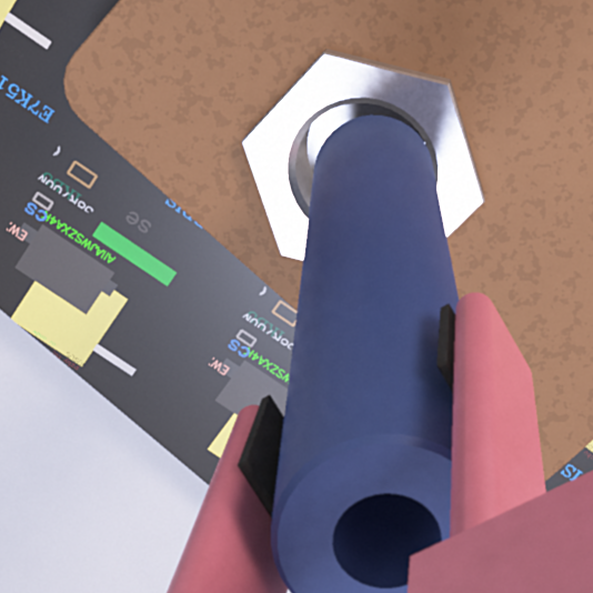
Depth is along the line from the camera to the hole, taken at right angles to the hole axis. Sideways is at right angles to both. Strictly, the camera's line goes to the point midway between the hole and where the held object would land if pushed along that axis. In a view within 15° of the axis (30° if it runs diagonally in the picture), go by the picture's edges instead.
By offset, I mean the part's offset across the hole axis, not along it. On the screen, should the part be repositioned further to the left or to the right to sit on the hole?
It should be repositioned further to the left.
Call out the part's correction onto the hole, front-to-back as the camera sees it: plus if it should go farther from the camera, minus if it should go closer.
+2 mm
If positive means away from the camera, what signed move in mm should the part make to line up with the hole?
+2 mm
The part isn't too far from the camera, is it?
No, it isn't.
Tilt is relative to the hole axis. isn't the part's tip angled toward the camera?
no
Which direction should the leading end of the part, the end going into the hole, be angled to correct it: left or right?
right
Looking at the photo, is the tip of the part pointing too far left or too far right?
It's pointing too far left.
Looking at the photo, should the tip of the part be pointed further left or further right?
It should be pointed further right.
